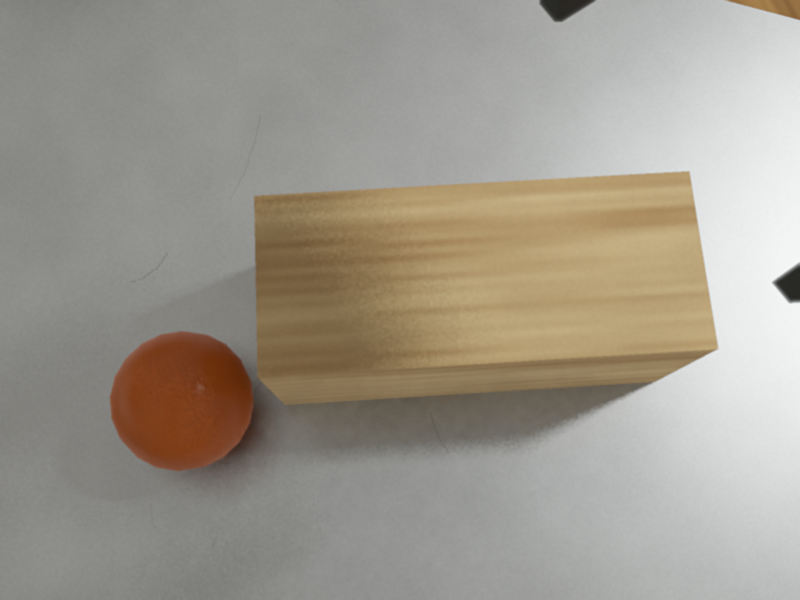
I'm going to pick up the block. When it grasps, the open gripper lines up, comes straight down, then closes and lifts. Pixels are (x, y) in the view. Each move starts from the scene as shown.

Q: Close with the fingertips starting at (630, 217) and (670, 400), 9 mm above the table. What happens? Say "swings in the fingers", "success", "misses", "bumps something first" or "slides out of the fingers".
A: success

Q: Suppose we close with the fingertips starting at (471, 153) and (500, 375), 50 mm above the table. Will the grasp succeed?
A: No.

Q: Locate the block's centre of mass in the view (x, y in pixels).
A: (472, 296)

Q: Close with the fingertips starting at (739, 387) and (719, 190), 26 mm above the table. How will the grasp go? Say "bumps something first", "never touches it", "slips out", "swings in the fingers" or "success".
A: never touches it

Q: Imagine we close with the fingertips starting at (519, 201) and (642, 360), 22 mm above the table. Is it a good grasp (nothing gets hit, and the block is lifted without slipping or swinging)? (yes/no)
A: no

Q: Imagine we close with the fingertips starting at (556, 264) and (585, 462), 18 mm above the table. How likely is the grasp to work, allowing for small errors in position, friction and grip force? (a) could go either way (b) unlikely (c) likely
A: b

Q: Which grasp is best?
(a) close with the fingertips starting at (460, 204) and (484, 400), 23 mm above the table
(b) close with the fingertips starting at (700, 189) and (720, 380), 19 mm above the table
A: (a)

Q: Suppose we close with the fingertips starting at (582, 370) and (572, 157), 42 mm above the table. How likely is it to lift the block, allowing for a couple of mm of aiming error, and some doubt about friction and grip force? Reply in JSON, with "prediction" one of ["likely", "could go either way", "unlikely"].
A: {"prediction": "could go either way"}
